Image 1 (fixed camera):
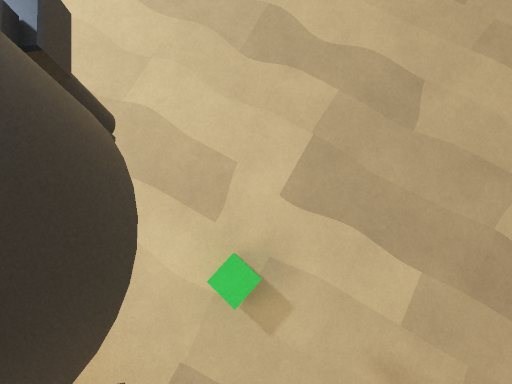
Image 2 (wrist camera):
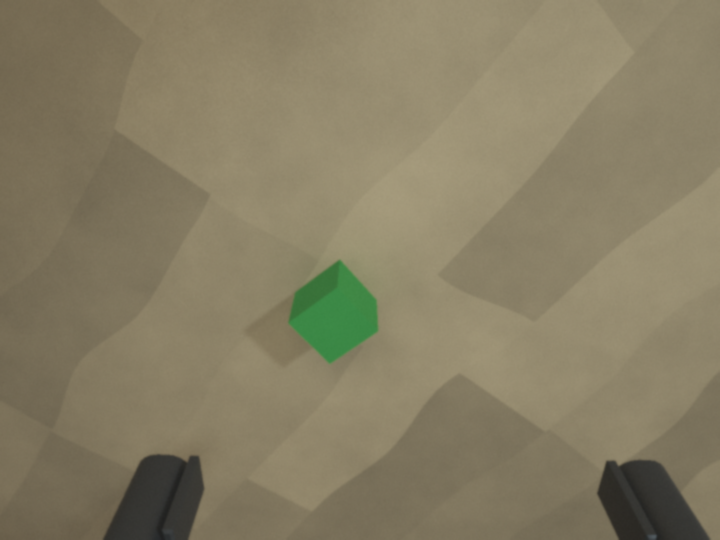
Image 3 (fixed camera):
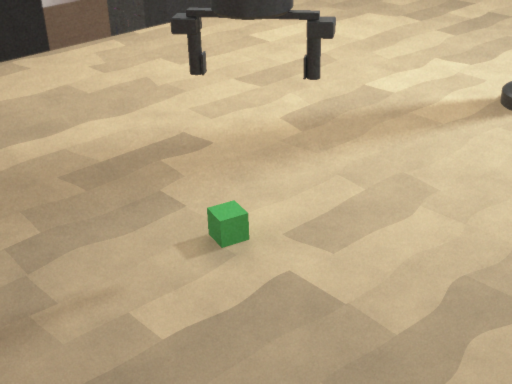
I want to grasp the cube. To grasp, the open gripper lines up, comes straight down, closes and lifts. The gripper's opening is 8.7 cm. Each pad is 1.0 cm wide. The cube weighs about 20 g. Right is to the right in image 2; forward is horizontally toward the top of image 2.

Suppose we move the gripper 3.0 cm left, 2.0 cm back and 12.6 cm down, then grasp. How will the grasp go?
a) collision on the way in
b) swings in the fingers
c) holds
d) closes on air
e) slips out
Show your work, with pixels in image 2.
Open fingertips: (214, 283) and (411, 285)
Their height above the table: 1.8 cm
Way in: clear.
The fingers overlap it by 1.1 cm from their tips.
They meet a corner or a slope.
That's too steep for friction to hold.
Answer: e
